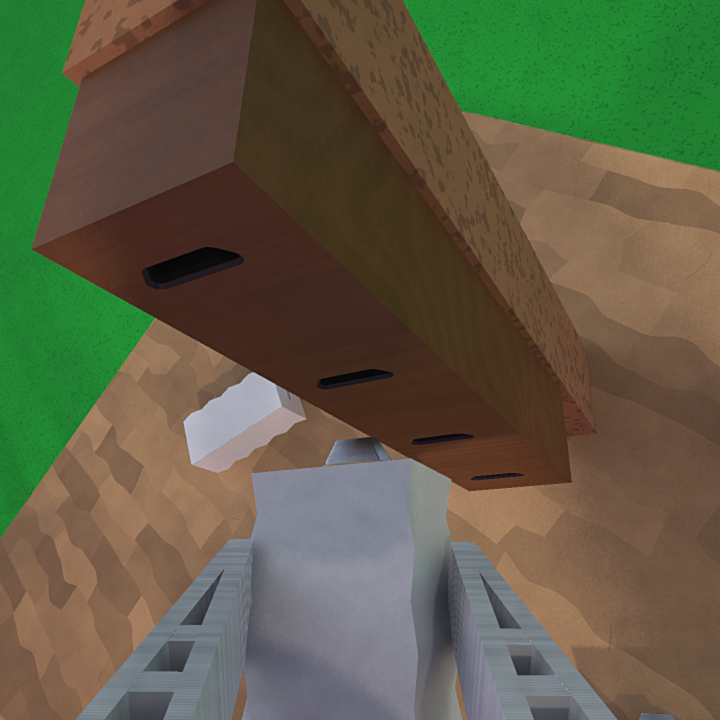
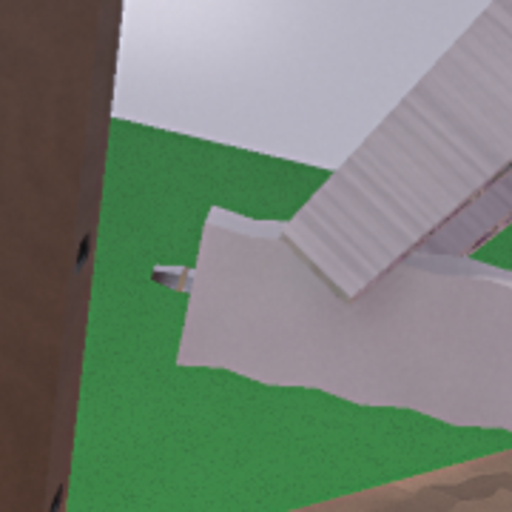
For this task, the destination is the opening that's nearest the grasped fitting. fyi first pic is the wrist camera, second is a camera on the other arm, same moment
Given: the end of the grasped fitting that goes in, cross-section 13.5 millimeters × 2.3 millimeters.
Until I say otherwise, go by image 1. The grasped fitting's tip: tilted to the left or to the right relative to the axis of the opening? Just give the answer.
left
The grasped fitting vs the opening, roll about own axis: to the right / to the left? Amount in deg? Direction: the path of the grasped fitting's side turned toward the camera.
5° right
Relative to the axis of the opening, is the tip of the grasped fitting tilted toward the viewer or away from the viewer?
toward
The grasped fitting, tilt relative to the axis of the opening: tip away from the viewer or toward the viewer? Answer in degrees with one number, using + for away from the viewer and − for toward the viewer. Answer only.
-3
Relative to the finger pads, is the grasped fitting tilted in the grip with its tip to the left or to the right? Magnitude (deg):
1° left
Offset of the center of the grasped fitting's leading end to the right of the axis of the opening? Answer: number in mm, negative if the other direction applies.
+0.9
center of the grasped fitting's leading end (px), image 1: [354, 439]
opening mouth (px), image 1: [351, 378]
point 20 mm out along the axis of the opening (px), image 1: [348, 485]
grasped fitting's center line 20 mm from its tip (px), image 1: [354, 554]
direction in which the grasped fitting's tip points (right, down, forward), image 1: [0.00, -0.94, 0.35]
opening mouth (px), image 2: [83, 251]
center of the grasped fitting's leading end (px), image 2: [153, 272]
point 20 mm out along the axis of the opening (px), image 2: [210, 269]
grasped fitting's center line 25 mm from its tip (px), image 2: [312, 305]
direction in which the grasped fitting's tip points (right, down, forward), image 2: [-0.97, -0.20, 0.14]
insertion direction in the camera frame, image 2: [-0.98, -0.13, 0.15]
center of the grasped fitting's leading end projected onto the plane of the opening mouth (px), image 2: [82, 262]
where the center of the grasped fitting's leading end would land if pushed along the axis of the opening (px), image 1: [356, 381]
